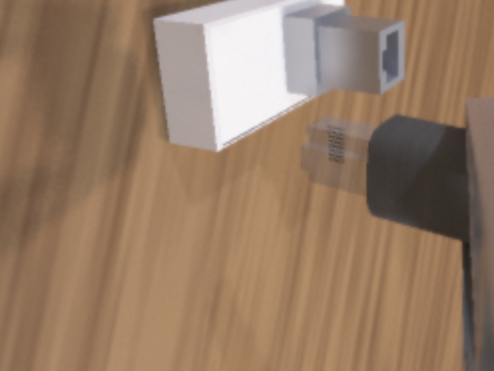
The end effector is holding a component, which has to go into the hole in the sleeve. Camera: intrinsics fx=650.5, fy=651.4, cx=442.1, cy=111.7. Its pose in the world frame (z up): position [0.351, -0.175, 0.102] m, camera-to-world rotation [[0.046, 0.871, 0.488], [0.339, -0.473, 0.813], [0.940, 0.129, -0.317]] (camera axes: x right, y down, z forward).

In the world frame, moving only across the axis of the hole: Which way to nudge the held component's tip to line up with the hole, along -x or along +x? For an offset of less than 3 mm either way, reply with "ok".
ok
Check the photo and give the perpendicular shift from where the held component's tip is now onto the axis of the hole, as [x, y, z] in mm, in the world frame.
[-2.4, 38.9, 0.0]
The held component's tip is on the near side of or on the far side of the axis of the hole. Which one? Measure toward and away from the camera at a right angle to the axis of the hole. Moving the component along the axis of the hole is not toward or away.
near side
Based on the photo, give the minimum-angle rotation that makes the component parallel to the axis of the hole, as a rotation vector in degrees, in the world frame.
[-4, -1, 0]
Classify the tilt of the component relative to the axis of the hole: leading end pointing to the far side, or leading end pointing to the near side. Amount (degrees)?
far side, 3 degrees
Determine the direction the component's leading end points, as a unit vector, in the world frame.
[-0.03, 0.08, -1.00]
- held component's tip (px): (316,147)
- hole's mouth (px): (392,56)
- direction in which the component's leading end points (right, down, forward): [-0.91, -0.19, 0.37]
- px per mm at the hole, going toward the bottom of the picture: 4.1
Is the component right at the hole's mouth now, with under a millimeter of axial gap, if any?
yes
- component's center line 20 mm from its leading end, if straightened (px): (410,163)
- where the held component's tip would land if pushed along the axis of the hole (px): (314,147)
